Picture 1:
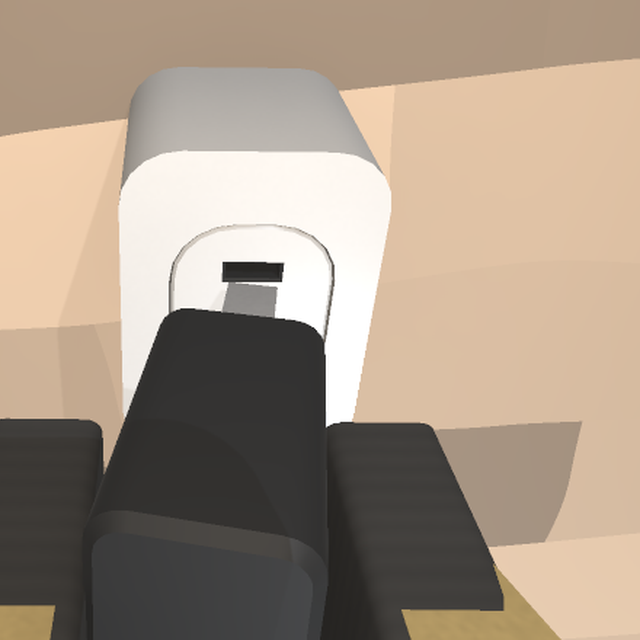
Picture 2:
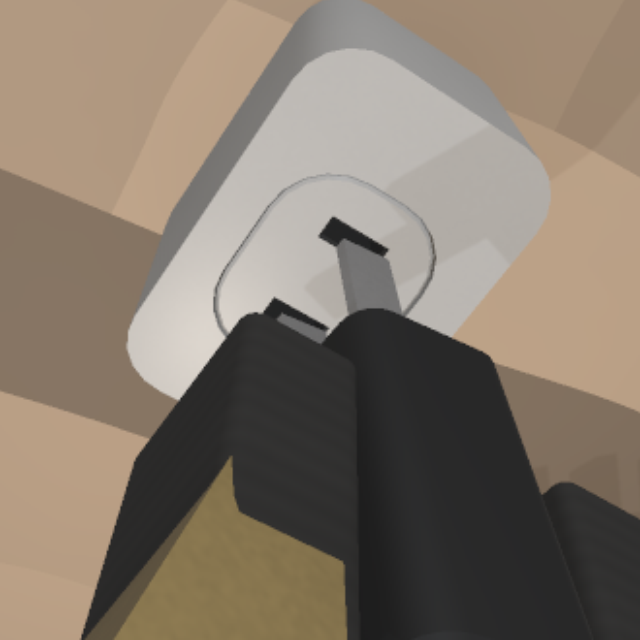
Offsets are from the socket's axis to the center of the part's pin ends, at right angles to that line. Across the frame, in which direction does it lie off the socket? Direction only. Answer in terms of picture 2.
right
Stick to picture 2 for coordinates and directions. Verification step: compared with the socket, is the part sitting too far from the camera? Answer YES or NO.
NO
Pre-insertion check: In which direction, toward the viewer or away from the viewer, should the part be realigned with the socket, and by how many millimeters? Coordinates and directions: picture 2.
Away from the viewer, 0.8 mm
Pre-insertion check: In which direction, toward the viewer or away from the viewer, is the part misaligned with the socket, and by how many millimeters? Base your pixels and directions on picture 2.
Toward the viewer, 0.8 mm
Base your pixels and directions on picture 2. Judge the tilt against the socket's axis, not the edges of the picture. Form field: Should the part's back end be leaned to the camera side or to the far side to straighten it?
The back end should be leaned 12° to the camera side.
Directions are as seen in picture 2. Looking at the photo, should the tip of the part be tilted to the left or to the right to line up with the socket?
To the right.
